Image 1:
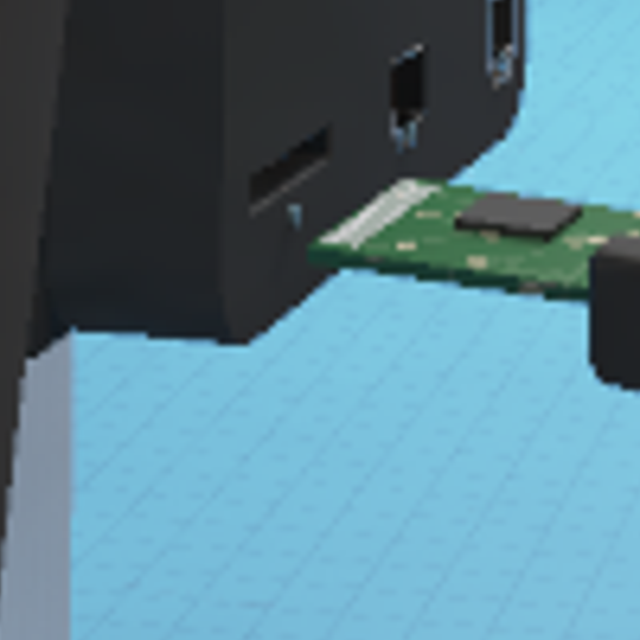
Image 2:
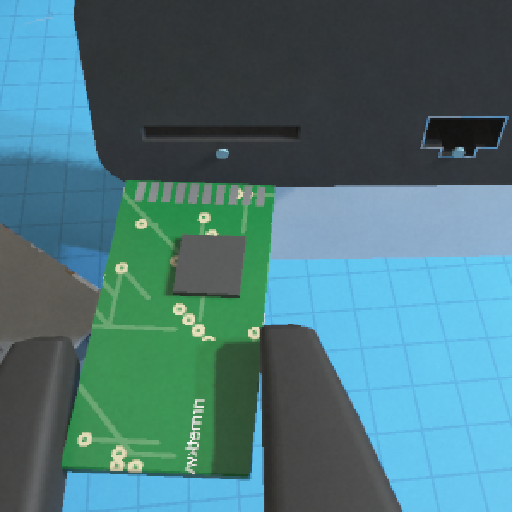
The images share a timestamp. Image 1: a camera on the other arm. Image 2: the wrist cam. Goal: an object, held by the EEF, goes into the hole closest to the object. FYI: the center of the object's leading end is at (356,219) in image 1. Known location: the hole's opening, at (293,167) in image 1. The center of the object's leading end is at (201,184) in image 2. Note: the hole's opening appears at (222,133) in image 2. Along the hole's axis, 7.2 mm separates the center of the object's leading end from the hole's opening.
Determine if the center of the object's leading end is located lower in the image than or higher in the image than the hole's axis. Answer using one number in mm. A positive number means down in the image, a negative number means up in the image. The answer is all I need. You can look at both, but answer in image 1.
4.2
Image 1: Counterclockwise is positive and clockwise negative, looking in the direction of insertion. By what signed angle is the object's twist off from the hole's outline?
+3°
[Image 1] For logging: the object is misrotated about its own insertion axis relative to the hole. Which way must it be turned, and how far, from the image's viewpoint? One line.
clockwise 3 degrees
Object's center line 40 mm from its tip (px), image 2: (158,453)
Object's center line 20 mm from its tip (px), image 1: (562,248)
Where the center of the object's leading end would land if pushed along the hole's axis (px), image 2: (202,148)
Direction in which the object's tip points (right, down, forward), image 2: [0.04, -0.74, 0.67]
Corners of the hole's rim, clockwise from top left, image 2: (143,127), (298,127), (297,139), (145,139)
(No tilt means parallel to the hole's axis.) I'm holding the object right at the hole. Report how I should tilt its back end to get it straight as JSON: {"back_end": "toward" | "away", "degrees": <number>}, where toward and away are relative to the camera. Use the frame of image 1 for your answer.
{"back_end": "away", "degrees": 5}
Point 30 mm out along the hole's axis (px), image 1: (607,191)
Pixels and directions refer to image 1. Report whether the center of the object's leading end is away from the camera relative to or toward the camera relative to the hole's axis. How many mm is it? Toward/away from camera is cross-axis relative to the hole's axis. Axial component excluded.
Toward, 2.2 mm
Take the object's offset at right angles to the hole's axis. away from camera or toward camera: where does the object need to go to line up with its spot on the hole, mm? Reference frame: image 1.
away from camera, 2.2 mm
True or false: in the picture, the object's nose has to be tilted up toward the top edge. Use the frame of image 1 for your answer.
False
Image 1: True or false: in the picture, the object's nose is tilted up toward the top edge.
True
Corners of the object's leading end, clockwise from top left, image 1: (306,245), (404,177), (403,194), (306,263)
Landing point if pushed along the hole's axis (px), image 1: (281,213)
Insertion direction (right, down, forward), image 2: [-0.06, -0.72, 0.69]
